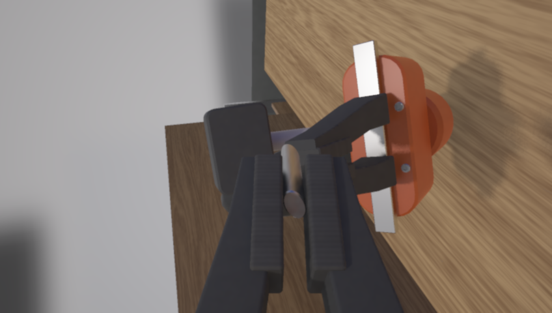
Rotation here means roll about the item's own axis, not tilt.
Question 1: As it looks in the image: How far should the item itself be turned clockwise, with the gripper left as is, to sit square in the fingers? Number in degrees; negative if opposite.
23.6

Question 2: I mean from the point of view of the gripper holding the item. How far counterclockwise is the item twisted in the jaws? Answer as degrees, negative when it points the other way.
23.6

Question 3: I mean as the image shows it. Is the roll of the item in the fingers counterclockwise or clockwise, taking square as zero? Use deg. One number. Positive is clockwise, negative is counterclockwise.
-23.6
